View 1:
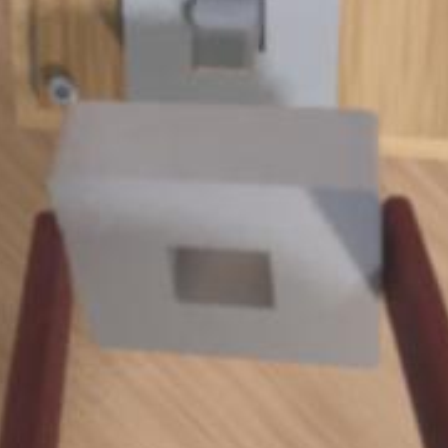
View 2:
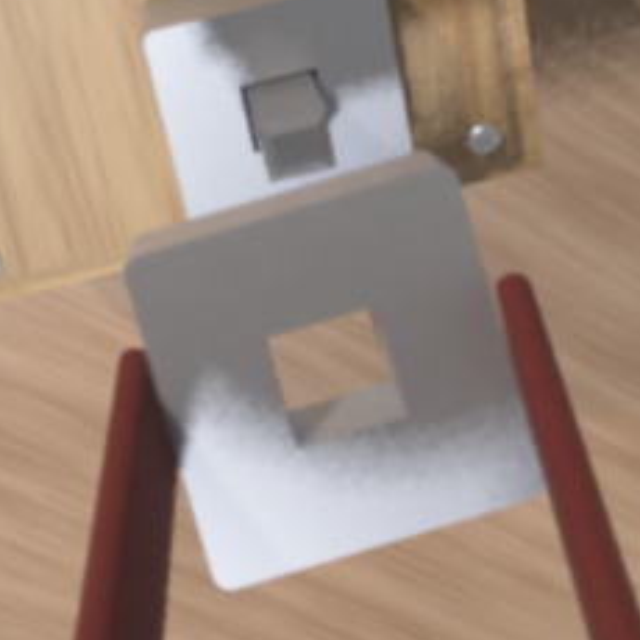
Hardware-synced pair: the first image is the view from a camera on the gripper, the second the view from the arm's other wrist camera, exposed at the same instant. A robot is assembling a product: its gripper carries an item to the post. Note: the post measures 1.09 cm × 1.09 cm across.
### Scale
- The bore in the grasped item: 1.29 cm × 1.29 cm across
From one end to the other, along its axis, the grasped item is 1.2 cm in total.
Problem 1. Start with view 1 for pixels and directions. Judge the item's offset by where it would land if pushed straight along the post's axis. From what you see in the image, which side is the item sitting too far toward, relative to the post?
The right
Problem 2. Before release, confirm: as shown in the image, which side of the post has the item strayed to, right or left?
Right
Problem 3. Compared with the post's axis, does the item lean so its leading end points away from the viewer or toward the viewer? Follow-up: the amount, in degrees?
22° toward
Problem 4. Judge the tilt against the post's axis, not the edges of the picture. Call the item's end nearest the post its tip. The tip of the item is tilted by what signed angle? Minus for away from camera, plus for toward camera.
+22°
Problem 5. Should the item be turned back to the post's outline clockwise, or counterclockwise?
clockwise
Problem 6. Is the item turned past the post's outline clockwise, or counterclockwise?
counterclockwise
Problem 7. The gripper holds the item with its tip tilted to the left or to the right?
The tip is tilted to the left.
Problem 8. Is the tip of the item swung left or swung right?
It's swung left.
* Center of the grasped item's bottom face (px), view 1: (229, 198)
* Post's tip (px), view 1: (222, 48)
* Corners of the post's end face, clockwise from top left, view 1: (199, 26), (245, 29), (244, 70), (199, 67)
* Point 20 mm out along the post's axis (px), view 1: (209, 103)
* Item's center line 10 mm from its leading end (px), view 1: (222, 264)
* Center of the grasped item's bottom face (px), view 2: (323, 346)
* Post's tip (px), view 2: (299, 151)
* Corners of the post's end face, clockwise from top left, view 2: (270, 136), (319, 124), (327, 166), (279, 178)
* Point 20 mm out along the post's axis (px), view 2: (325, 222)
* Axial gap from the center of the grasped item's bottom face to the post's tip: 45.5 mm
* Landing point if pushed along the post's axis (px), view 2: (264, 157)
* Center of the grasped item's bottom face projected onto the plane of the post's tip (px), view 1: (254, 52)
